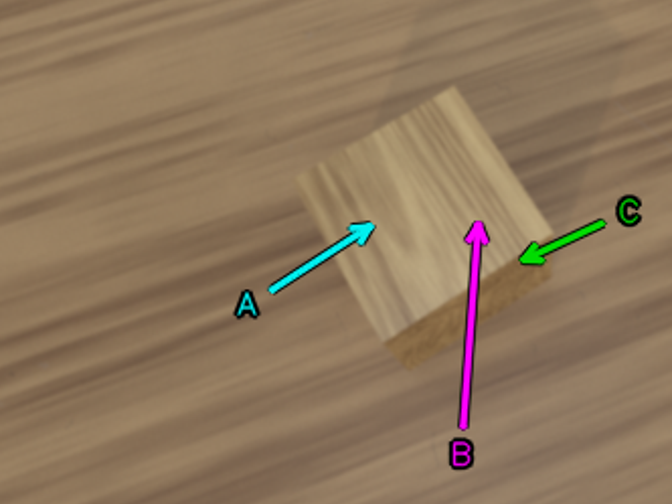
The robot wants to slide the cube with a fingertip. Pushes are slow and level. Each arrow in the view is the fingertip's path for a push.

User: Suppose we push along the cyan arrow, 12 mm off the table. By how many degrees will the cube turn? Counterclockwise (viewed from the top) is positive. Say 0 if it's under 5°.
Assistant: -17
